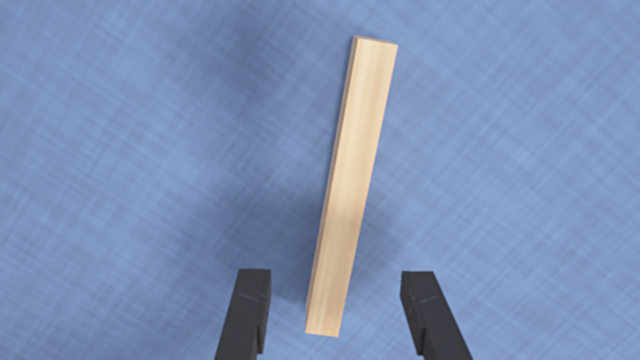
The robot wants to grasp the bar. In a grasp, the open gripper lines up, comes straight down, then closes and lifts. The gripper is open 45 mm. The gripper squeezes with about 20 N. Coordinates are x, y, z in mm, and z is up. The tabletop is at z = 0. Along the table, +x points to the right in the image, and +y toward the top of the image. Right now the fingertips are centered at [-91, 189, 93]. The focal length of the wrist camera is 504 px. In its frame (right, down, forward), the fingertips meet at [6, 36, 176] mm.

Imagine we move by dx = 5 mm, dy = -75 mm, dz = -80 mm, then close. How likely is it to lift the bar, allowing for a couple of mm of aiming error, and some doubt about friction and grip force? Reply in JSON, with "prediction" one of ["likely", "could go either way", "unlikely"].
{"prediction": "could go either way"}

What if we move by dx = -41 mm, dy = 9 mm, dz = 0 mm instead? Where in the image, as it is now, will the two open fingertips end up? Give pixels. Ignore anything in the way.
[151, 258] and [283, 260]

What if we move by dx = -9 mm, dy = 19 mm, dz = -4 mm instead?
[243, 225] and [374, 227]

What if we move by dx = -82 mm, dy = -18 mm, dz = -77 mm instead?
[119, 235] and [209, 237]

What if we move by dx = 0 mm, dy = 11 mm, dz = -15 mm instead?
[273, 232] and [394, 234]

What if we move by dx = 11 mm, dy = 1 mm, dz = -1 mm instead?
[303, 277] and [431, 278]

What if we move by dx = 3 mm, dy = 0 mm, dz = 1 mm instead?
[280, 283] and [409, 285]

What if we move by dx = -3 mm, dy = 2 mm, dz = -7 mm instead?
[264, 267] and [389, 268]

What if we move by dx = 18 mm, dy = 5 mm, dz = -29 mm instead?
[322, 233] and [434, 235]
